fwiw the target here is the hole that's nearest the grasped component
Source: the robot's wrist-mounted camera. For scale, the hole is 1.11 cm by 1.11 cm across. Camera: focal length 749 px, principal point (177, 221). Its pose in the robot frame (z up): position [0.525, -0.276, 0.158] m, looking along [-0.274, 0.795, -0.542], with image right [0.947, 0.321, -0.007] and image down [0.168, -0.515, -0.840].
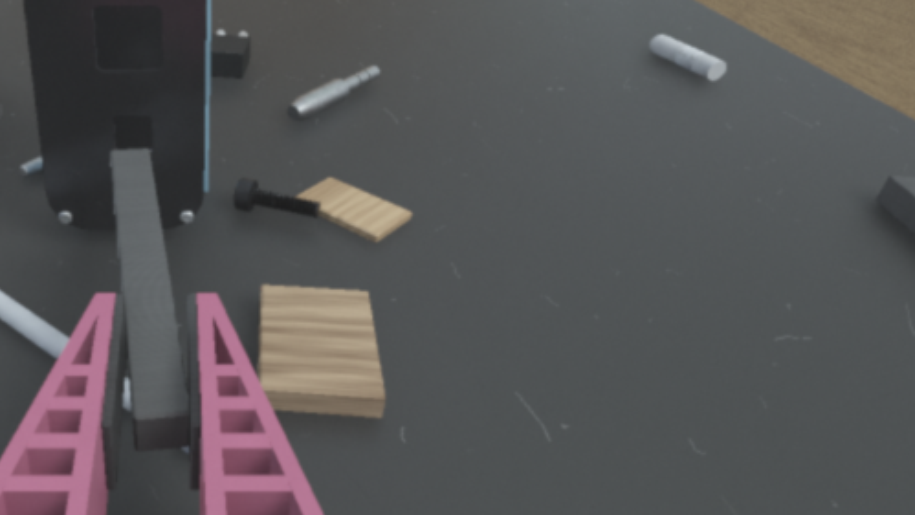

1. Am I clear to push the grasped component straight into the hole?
Not yet. Tilt the grasped component's tail end 7° left and 4° towards the camera, pivoting on its leading end. Shift the grasped component 3.3 mm away from the camera. Then slide it straight in.
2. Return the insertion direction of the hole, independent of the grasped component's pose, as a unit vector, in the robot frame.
[-0.32, 0.95, 0.00]
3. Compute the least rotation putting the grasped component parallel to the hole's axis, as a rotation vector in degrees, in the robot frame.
[-5, -2, -7]
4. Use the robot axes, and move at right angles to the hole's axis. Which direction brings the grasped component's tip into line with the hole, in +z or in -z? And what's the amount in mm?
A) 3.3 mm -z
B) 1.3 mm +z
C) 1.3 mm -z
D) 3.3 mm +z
A
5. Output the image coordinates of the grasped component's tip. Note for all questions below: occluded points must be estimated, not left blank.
(130, 164)
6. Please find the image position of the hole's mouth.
(132, 134)
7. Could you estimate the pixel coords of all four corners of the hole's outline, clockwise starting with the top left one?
(113, 117), (150, 117), (151, 151), (115, 151)
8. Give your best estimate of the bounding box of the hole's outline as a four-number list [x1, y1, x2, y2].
[113, 117, 151, 151]
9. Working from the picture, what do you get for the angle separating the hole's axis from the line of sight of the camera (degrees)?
26°
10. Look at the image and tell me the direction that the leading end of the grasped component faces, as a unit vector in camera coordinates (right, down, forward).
[-0.12, -0.61, 0.79]
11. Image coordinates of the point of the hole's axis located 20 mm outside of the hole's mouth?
(129, 167)
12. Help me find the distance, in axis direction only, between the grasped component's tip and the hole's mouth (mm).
24.7 mm
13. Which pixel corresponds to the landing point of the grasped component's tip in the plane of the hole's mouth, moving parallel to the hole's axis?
(134, 124)
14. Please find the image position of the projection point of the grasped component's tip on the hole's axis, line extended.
(128, 175)
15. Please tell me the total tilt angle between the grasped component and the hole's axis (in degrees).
8°
